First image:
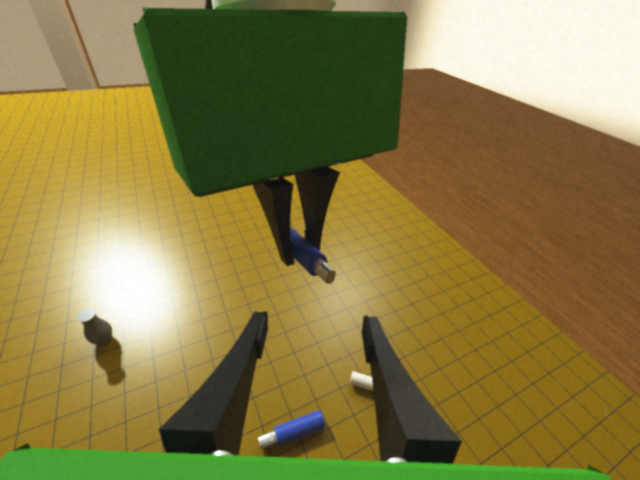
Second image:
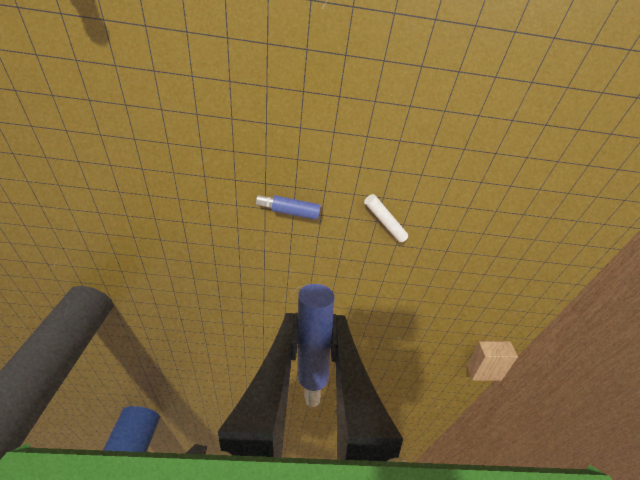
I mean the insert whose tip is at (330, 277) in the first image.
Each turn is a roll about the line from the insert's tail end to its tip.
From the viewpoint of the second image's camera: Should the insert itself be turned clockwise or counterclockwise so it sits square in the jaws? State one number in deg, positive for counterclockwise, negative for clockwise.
-16
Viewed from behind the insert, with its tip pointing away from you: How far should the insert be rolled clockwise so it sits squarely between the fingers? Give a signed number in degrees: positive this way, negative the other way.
16
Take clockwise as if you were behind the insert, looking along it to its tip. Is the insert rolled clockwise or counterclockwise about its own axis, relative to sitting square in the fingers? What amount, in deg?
16° counterclockwise
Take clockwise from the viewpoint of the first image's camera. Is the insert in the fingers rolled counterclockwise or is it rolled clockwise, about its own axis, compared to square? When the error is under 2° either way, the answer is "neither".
Clockwise
